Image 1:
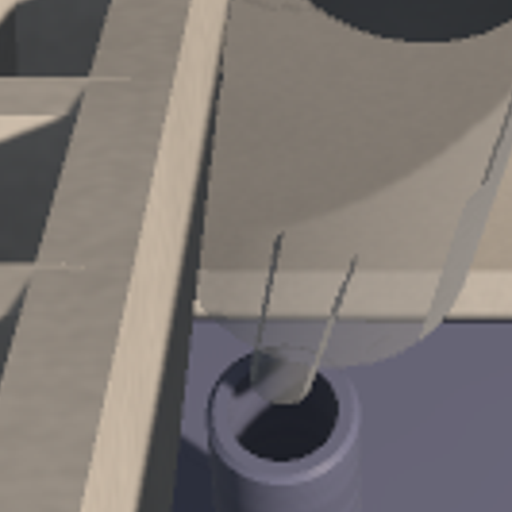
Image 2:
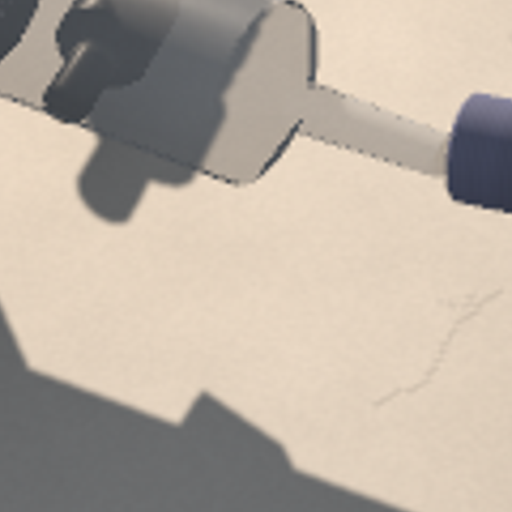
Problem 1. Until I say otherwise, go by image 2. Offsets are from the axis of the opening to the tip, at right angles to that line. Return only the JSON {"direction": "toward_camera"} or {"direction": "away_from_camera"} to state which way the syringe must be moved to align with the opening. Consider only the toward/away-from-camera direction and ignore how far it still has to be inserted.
{"direction": "toward_camera"}

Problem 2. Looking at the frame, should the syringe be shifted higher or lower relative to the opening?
Higher

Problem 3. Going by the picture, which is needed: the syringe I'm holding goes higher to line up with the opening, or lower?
higher

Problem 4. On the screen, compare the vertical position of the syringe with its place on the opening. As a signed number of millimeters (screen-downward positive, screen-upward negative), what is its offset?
+1.1 mm

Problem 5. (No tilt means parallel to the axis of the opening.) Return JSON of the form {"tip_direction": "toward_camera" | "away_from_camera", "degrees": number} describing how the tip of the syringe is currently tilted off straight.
{"tip_direction": "toward_camera", "degrees": 6}

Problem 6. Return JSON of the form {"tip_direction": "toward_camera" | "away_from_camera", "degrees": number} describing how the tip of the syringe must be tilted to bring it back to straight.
{"tip_direction": "away_from_camera", "degrees": 6}

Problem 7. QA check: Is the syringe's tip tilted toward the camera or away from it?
The tip is tilted 6° toward the camera.

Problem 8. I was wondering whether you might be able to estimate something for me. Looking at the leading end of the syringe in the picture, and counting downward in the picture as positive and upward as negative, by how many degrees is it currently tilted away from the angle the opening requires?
+7°
